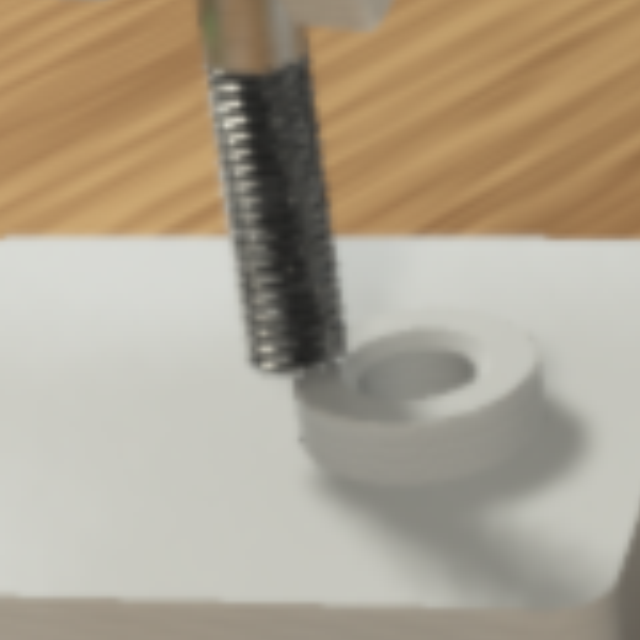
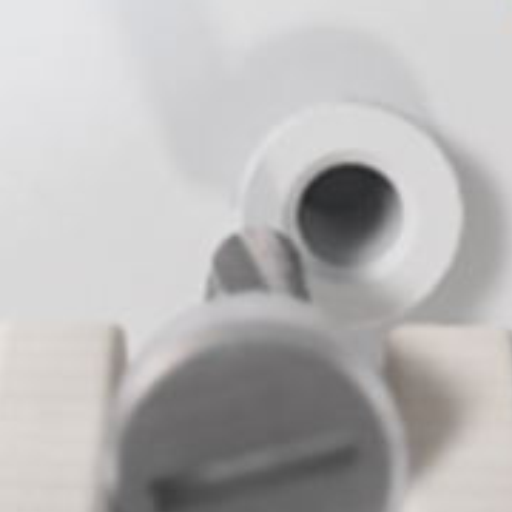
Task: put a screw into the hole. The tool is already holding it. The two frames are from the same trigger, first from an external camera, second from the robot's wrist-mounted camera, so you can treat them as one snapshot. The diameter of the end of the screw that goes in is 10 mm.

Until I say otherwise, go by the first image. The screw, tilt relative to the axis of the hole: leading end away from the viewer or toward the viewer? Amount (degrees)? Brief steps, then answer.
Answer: If it were straight, the screw would be seen about 63° from end-on
It's seen about 63° from end-on
Its back end leans 63 - 63 = 0°
Answer: 0 deg
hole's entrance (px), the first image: [415, 363]
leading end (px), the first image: [296, 354]
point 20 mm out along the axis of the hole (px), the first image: [392, 172]
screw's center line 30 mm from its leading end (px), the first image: [257, 64]
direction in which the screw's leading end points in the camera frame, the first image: [0.11, 0.91, 0.39]
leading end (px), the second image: [257, 271]
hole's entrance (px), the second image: [350, 218]
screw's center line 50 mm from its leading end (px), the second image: [255, 419]
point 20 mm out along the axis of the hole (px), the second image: [364, 254]
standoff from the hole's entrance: 2.2 mm
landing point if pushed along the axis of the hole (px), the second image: [257, 267]
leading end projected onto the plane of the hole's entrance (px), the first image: [299, 375]
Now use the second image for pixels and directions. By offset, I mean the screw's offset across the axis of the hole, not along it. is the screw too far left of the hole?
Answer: yes
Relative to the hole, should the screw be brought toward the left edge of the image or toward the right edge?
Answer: It should be brought toward the right edge.
